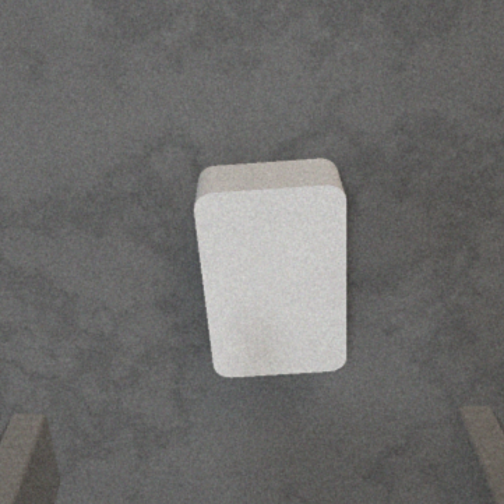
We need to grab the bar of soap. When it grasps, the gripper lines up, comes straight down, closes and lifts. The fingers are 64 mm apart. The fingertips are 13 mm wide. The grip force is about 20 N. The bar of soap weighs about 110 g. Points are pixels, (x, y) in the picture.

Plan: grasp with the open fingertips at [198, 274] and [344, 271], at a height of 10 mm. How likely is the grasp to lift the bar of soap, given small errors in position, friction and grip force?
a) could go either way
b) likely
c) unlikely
a
